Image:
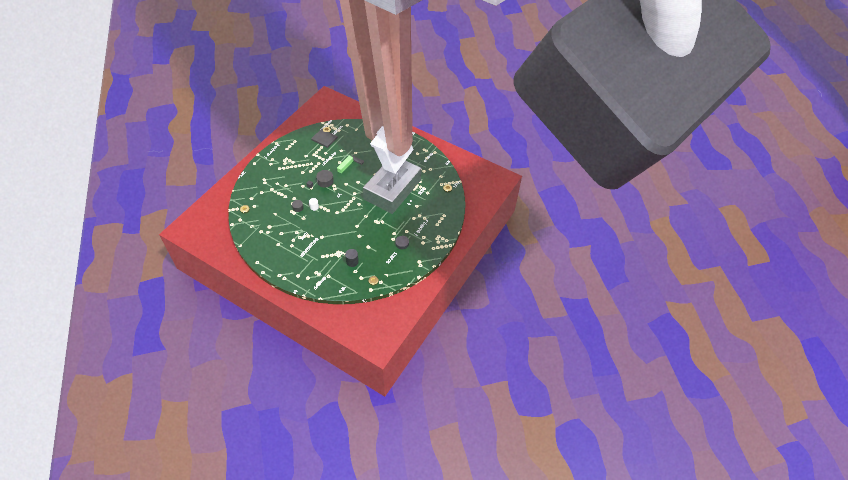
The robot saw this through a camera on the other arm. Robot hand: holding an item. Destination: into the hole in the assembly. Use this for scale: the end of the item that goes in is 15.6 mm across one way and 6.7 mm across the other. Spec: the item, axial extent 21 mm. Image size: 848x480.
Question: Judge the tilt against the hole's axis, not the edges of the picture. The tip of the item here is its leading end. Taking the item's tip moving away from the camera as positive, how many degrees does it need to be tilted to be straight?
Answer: -6°
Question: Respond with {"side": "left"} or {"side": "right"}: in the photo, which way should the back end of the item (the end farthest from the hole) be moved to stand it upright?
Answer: {"side": "right"}
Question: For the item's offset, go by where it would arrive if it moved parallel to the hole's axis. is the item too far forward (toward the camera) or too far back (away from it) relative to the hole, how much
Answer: too far back, 9 mm
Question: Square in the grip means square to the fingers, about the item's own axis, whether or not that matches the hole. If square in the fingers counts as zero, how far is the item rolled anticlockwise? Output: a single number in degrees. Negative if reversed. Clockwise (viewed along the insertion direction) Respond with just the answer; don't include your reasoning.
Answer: +8
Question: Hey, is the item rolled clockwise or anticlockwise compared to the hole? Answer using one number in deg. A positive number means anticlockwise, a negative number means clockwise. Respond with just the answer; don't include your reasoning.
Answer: -3
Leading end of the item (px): (398, 159)
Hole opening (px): (392, 177)
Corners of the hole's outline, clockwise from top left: (395, 163), (408, 169), (389, 191), (376, 184)
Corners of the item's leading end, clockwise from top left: (402, 145), (413, 149), (395, 174), (384, 169)
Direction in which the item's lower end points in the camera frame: [0.22, 0.49, 0.84]
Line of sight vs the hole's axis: 42°
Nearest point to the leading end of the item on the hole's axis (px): (392, 173)
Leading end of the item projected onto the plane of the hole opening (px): (398, 162)
